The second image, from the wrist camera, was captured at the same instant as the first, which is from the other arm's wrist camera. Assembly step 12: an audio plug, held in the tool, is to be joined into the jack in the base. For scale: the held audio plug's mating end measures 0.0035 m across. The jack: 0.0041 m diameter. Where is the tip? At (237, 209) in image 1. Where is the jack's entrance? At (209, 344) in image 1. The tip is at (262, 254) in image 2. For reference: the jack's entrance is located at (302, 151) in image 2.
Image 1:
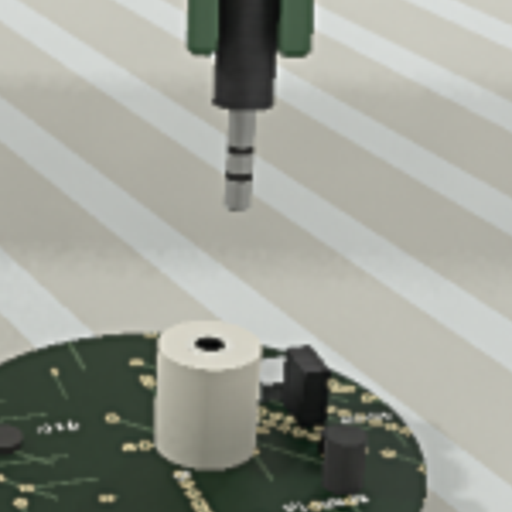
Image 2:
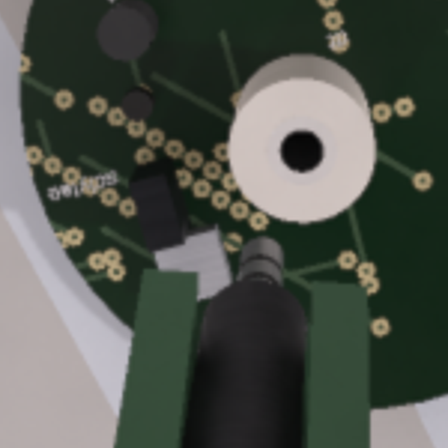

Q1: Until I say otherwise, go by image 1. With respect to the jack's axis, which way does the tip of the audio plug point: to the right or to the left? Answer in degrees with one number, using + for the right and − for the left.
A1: 0
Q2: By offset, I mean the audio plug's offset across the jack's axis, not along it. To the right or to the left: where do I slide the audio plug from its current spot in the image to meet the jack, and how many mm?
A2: To the left, 2.6 mm
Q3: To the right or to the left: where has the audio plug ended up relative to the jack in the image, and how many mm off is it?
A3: To the right, 2.6 mm
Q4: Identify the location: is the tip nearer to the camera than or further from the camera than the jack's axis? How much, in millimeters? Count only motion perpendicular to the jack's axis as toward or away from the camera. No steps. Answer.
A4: 5.4 mm further
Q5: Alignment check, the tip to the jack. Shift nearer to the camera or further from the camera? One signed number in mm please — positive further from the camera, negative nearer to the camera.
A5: -5.4
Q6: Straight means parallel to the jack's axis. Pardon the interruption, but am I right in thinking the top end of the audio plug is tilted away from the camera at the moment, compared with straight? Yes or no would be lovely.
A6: Yes
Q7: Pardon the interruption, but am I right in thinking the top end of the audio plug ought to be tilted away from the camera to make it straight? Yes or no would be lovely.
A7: No
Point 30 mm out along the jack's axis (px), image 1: (220, 131)
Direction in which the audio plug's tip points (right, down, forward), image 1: [0.00, 0.95, 0.32]
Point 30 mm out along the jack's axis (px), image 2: (300, 234)
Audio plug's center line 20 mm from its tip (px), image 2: (251, 362)
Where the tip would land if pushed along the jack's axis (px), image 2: (267, 205)
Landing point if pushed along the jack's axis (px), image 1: (230, 326)
